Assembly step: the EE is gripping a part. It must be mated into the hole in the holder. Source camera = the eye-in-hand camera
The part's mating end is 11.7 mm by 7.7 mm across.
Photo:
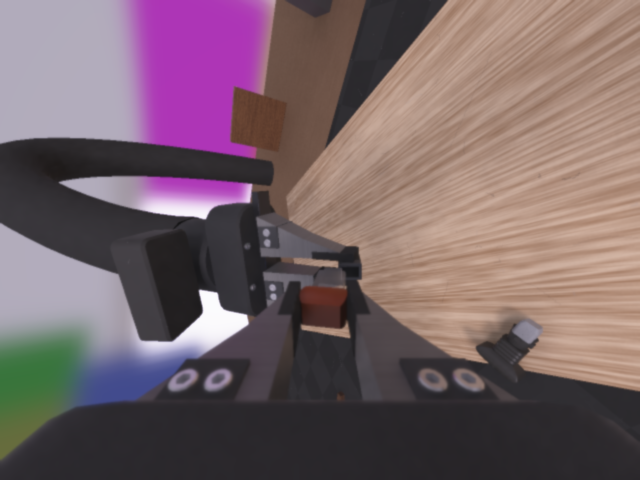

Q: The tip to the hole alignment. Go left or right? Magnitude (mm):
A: 11.4 mm right

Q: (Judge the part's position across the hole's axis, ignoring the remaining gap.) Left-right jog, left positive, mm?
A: -11.4 mm

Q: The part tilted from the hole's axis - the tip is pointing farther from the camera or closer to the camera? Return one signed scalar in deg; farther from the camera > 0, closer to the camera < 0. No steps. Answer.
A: -1

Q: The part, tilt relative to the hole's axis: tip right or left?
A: right

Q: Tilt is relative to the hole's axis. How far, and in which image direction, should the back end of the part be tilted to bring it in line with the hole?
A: 5° to the right
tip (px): [333, 272]
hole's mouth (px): [350, 272]
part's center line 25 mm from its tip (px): [328, 290]
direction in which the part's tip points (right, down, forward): [0.18, -0.27, 0.95]
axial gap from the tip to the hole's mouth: 1.4 mm
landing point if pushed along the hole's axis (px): [333, 271]
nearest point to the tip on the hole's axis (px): [350, 272]
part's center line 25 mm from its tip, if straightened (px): [332, 289]
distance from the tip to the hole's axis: 11.4 mm
